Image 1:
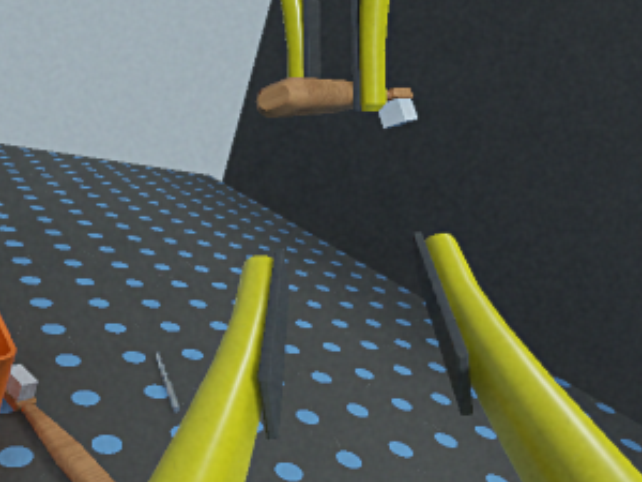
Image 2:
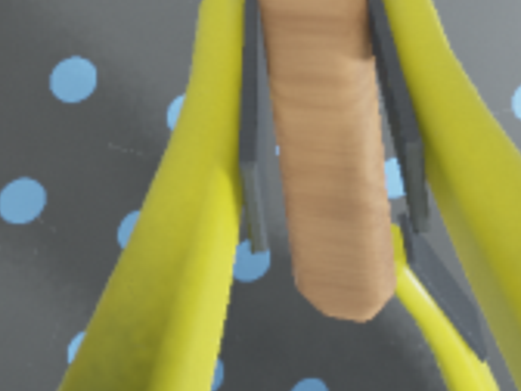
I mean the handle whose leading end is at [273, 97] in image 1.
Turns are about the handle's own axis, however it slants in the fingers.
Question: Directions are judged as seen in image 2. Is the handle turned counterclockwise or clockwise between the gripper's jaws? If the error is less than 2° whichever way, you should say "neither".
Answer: clockwise
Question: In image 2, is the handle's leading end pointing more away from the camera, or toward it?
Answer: away
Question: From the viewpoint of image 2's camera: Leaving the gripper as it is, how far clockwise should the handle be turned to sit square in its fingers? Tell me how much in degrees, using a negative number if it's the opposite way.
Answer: -18
